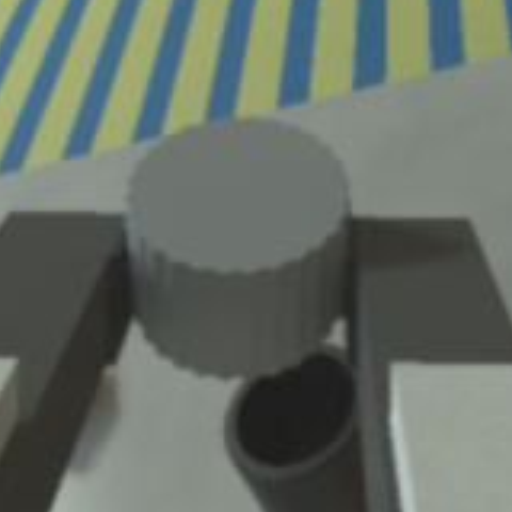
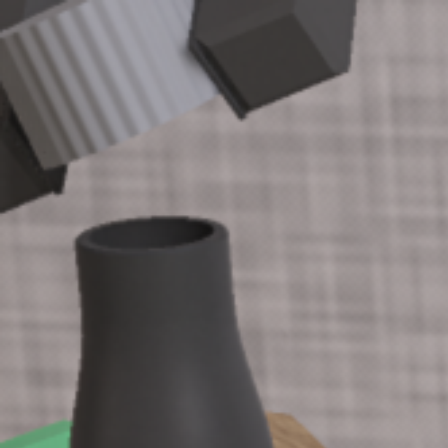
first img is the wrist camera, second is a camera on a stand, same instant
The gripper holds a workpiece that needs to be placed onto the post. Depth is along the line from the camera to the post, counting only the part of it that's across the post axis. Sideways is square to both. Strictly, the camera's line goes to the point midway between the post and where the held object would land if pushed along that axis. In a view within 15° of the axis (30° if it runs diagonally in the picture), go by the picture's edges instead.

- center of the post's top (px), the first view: (294, 406)
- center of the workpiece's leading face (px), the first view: (239, 292)
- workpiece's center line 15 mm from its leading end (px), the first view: (239, 197)
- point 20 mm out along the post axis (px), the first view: (232, 296)
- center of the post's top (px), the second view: (151, 233)
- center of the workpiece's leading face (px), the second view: (138, 125)
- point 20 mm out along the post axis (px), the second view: (137, 74)
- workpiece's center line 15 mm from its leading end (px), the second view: (84, 11)
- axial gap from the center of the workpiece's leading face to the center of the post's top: 14.9 mm
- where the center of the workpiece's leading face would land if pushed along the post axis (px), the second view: (149, 245)
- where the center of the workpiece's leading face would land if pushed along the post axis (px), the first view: (284, 371)

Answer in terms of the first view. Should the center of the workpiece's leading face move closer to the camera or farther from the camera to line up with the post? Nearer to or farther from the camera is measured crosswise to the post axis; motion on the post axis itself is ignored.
closer

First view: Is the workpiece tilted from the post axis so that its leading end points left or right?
left
